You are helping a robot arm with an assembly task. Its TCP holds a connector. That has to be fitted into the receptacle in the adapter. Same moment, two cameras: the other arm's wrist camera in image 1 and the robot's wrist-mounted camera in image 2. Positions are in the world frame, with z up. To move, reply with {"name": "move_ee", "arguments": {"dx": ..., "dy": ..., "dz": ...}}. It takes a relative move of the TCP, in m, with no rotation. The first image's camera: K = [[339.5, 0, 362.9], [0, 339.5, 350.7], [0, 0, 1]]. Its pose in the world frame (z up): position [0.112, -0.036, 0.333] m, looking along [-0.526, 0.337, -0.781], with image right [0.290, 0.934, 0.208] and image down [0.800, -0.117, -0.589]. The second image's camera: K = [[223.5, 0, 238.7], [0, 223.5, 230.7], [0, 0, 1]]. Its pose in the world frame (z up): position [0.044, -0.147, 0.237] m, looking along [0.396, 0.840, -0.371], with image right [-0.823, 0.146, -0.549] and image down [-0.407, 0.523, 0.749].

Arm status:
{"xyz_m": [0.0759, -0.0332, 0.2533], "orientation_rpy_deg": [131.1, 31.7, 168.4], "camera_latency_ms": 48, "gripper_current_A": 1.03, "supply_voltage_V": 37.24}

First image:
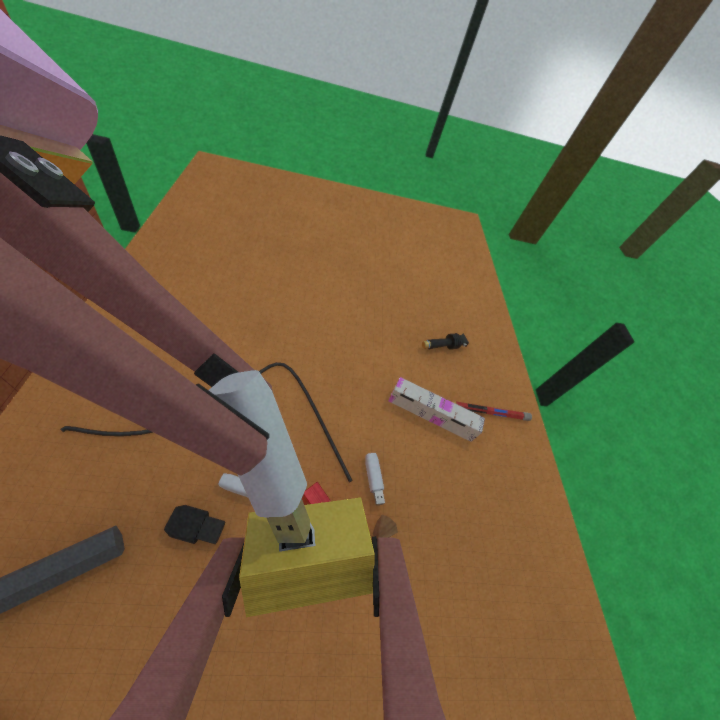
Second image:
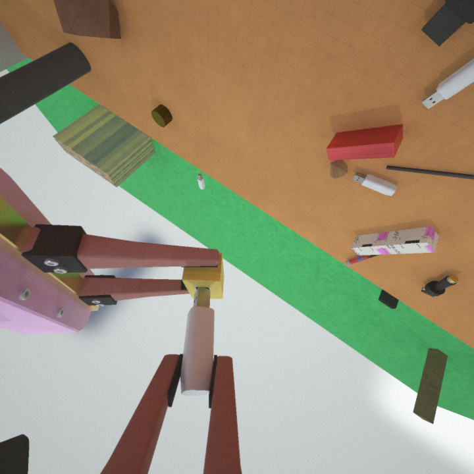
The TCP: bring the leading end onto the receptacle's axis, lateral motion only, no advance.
{"name": "move_ee", "arguments": {"dx": 0.0000, "dy": 0.0001, "dz": 0.0000}}
